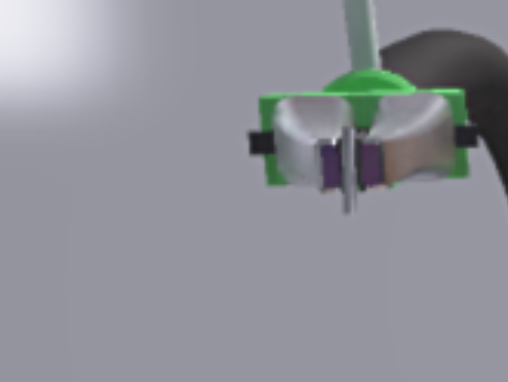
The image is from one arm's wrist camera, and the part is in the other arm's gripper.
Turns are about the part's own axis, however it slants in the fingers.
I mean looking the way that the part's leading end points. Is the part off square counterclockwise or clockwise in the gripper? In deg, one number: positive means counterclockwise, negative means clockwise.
4

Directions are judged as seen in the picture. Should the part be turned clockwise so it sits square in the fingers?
no

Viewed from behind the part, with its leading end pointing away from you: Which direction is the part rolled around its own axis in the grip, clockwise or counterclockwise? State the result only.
counterclockwise
